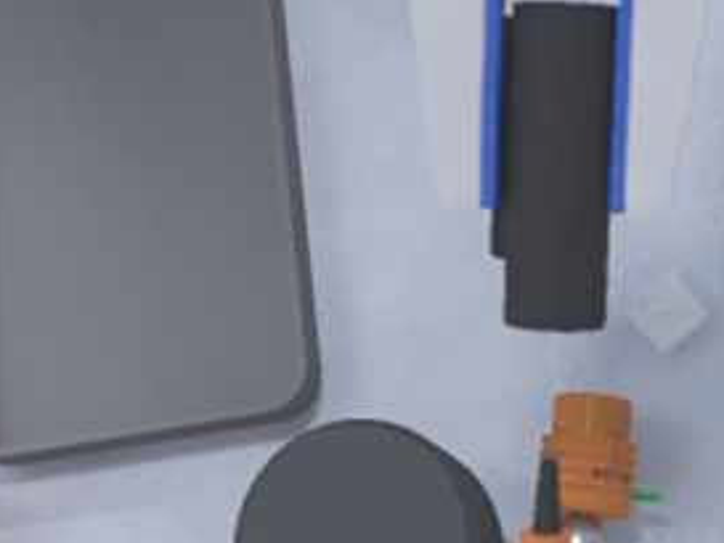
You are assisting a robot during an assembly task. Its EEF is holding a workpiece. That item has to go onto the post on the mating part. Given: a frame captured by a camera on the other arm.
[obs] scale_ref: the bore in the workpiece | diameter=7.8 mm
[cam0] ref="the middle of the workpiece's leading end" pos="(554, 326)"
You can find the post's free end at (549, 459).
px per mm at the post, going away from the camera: 2.1
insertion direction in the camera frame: [-0.04, 0.98, 0.19]
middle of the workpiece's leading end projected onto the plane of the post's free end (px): (549, 459)
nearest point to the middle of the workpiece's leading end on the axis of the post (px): (554, 326)
